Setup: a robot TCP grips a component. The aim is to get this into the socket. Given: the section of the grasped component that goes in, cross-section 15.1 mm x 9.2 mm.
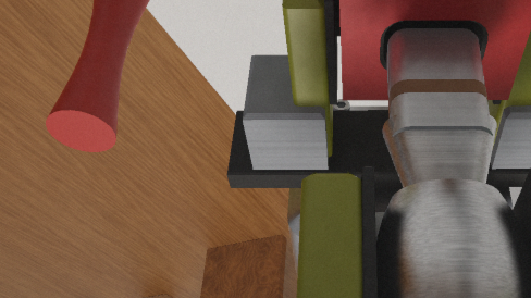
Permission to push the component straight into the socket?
Yes. It's lined up and straight, so push it straight in.
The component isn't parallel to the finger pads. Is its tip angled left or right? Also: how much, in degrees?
0.0°
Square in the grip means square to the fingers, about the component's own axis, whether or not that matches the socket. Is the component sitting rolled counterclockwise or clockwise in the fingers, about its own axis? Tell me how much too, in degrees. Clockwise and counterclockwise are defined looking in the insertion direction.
0.0°
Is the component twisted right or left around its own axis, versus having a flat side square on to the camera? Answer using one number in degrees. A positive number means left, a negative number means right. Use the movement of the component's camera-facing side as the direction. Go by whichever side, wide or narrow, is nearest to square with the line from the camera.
-10.4
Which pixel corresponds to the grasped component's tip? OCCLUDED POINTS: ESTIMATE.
(431, 48)
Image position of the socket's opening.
(432, 48)
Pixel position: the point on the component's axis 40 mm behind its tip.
(451, 259)
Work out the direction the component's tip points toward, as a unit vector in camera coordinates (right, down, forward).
[-0.01, -0.87, 0.49]
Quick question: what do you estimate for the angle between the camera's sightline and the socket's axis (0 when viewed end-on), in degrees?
43.6°
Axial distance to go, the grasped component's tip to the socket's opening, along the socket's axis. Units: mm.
0.4 mm
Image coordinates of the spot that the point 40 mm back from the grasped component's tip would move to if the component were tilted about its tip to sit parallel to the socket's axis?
(451, 259)
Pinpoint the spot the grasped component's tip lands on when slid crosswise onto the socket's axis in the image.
(433, 50)
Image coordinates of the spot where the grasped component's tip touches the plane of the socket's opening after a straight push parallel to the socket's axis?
(431, 47)
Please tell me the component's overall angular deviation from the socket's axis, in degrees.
0.1°
